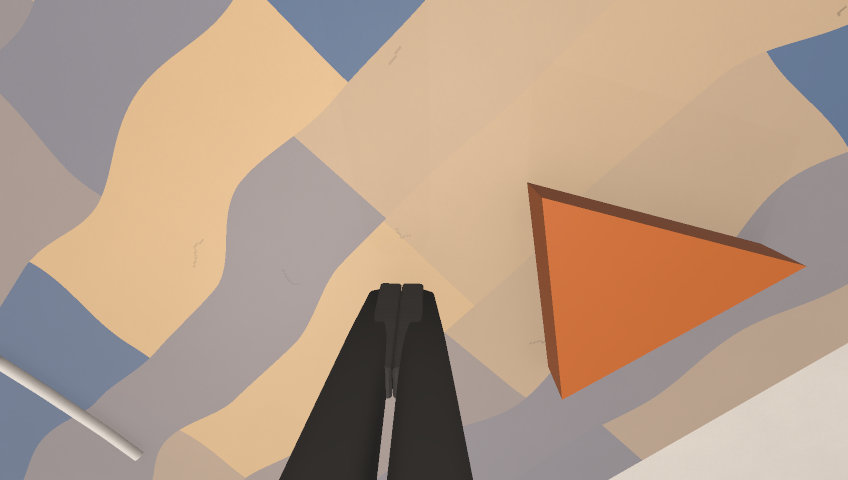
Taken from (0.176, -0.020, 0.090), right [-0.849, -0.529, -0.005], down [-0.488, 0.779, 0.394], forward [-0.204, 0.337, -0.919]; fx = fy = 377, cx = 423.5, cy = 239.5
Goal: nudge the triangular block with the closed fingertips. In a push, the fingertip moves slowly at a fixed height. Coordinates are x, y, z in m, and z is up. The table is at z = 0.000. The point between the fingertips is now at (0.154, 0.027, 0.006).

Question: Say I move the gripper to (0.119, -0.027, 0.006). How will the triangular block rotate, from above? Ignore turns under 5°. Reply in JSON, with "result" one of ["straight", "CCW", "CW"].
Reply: {"result": "CW"}

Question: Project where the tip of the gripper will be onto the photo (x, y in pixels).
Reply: (653, 193)

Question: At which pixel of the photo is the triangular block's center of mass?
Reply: (621, 283)

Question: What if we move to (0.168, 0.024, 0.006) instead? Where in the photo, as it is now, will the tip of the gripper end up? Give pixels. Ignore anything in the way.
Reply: (359, 259)

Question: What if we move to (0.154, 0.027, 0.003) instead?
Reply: (402, 290)
